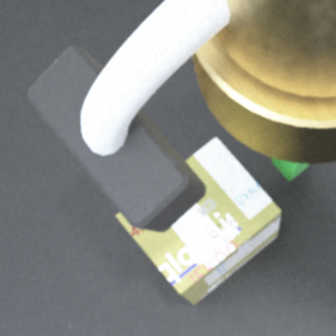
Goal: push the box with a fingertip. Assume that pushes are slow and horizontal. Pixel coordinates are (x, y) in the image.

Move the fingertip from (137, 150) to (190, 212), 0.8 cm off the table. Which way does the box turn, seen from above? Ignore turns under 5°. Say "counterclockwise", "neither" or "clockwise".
neither
